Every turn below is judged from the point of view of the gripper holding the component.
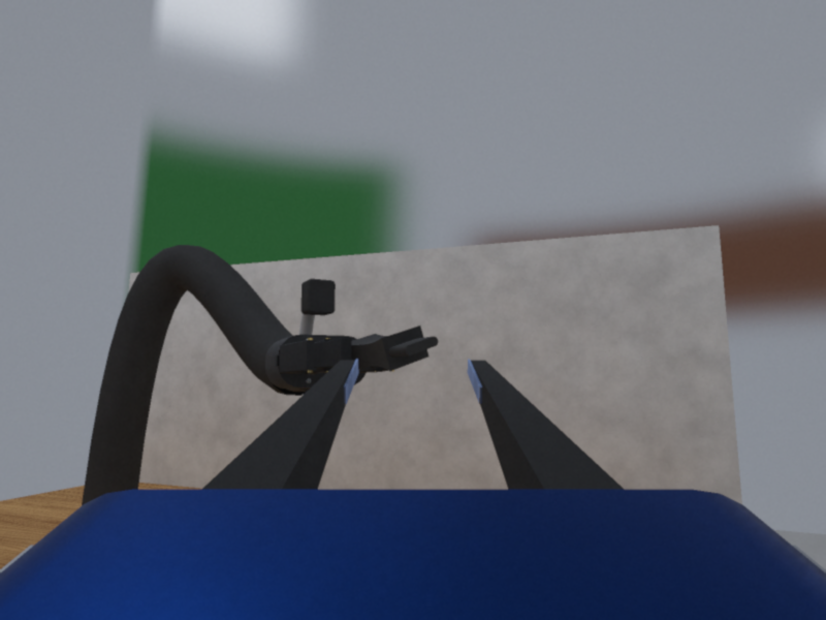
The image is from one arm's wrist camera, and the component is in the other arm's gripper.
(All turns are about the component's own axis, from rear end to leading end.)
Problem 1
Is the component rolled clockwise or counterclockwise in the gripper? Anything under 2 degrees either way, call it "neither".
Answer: Clockwise

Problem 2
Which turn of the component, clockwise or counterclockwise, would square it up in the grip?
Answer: Counterclockwise
